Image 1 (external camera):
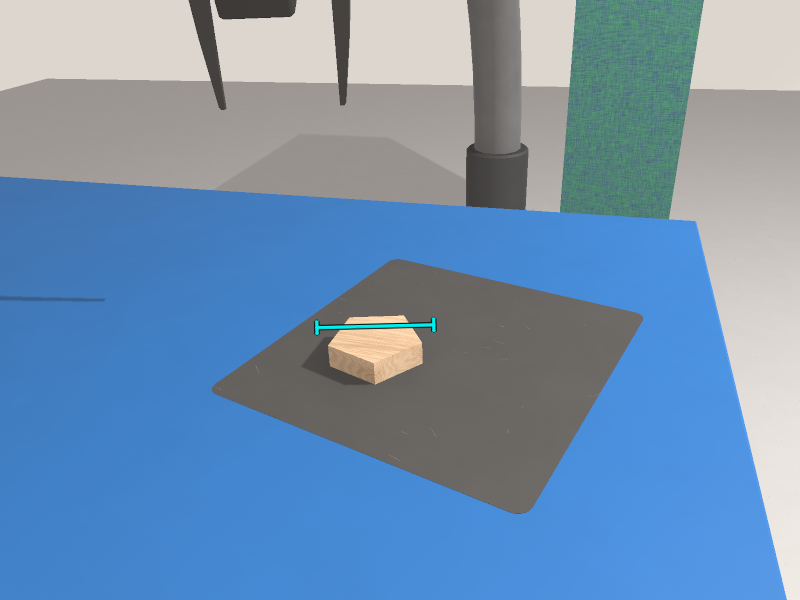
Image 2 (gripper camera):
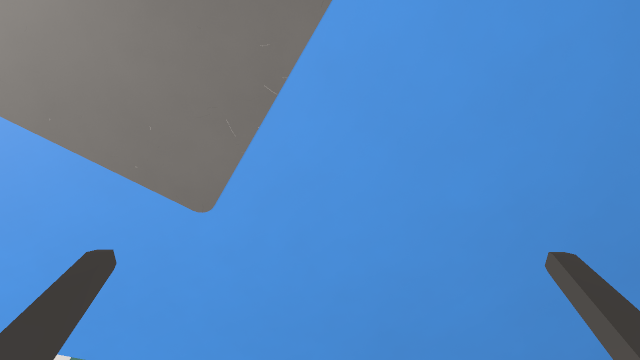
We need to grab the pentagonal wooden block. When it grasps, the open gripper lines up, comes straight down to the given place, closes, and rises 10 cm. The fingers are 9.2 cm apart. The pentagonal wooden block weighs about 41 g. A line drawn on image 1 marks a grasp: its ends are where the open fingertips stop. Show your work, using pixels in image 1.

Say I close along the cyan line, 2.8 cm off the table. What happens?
Open fingertips: [316, 327] and [433, 324]
Way in: clear.
Between the pads: nothing. They close 0.9 cm short of it.
Answer: The fingers miss it, and close on air.
